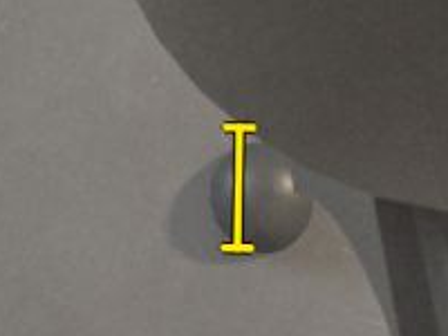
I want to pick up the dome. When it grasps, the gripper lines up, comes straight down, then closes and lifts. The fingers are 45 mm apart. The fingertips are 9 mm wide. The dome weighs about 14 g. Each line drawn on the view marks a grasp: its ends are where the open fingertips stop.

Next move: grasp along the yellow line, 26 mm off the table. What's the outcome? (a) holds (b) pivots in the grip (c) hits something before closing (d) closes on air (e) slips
d
